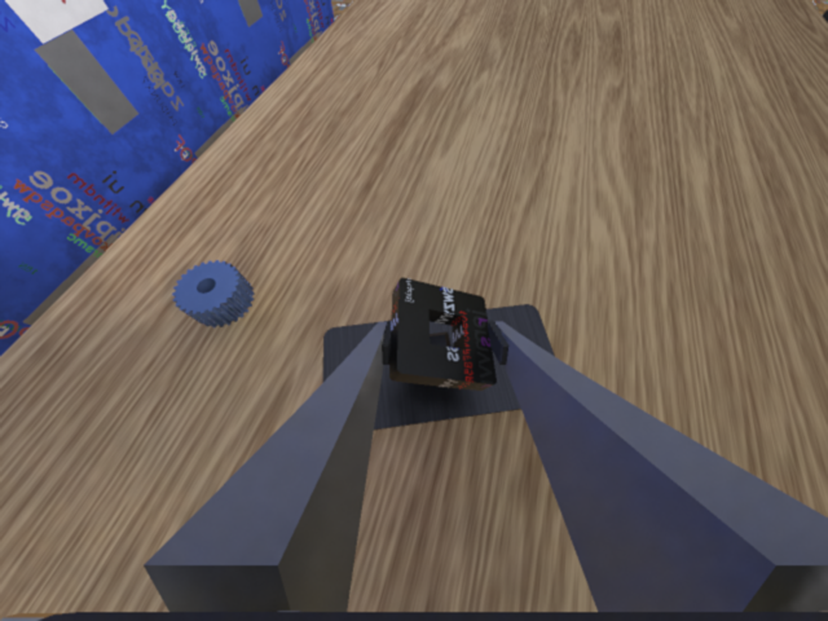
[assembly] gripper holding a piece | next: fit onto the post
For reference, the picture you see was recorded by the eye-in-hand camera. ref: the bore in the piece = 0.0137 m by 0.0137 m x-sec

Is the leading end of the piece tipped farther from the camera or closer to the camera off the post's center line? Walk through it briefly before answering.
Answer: Leading end at (436, 338)
10 mm back along its center line: (449, 327)
If it were straight, that would be at (438, 327)
The difference has a component of 3.0 px farther from the camera
At about 2.6 px/mm, that's 3.0 / 2.6 = 1.2 mm
Its upper end leans asin(1.2 / 10) = 7° that way, so its leading end points closer to the camera
Answer: Closer

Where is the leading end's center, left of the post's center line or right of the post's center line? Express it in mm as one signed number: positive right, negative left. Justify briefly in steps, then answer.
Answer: Leading end at (436, 338), post at (435, 345)
Gap along the axis ≈ 7.8 mm
Pushed straight on, it lands at (435, 346)
Its miss has a component of 0.1 px right
Scale that way ≈ 2.5 px/mm
Offset = 0.1 / 2.5 = 0.0 mm
Answer: 0.0

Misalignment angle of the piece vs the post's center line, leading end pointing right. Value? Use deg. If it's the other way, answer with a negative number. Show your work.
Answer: Leading end at (436, 338)
10 mm back along its center line: (449, 327)
If it were straight, that would be at (438, 327)
The difference has a component of 10.5 px right
At about 2.89 px/mm, that's 10.5 / 2.89 = 3.6 mm
Its upper end leans asin(3.6 / 10) = 21° that way, so its leading end points left
Answer: -21

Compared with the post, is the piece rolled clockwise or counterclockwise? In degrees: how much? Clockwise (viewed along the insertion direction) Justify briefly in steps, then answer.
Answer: Across its leading end, its midline runs from (390, 330) to (478, 345)
Matched to the post, that would run from (390, 337) to (477, 340)
So it's rolled about 8° clockwise
Answer: Clockwise, 8°
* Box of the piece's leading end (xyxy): [388, 288, 484, 391]
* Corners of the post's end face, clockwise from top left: (423, 337), (444, 334), (448, 354), (426, 357)
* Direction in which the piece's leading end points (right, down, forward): [-0.38, 0.46, 0.80]
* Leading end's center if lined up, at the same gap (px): (436, 338)
